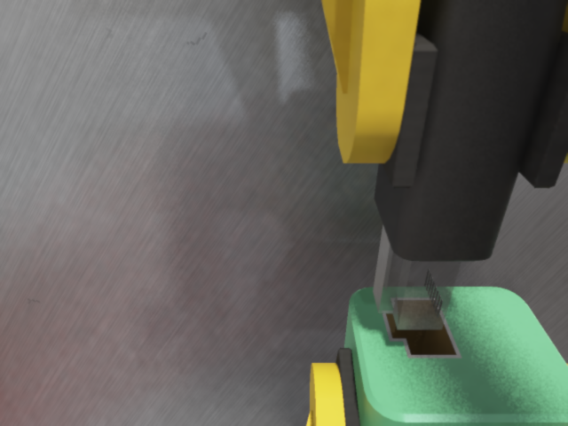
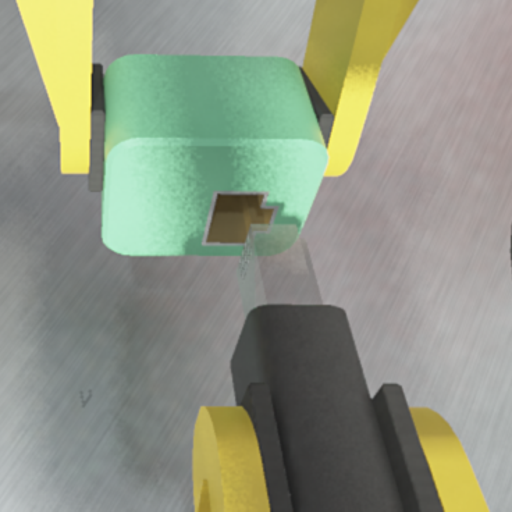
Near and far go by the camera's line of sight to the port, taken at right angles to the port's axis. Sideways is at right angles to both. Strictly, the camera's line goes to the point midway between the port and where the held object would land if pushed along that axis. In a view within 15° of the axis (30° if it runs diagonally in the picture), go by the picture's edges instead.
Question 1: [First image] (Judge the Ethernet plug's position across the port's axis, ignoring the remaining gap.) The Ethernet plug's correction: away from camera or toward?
Away from the camera.
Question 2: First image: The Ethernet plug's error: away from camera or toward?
Toward the camera.
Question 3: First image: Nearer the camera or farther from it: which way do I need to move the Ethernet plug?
Farther from it.
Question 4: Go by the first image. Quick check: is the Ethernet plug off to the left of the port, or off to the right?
It's off to the left.
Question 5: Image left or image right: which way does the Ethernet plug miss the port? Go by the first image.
Image left
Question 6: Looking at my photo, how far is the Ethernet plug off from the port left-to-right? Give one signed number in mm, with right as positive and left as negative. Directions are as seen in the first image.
-3 mm
